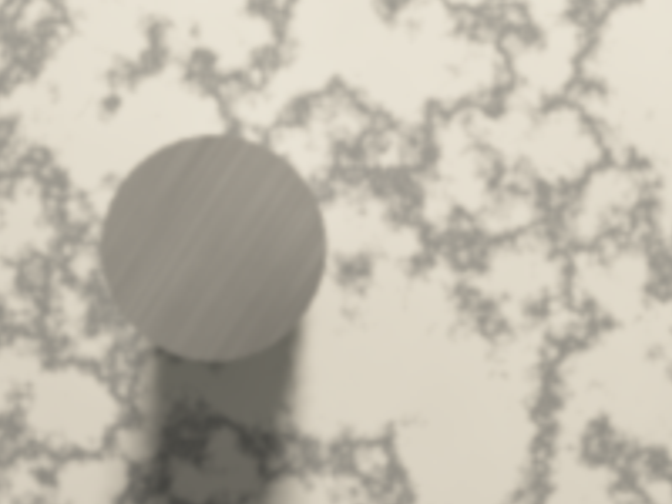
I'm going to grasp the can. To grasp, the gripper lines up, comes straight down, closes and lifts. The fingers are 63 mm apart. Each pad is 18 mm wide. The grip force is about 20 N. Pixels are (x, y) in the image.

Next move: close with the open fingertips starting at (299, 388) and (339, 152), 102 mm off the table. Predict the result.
It slips out as the fingers close.
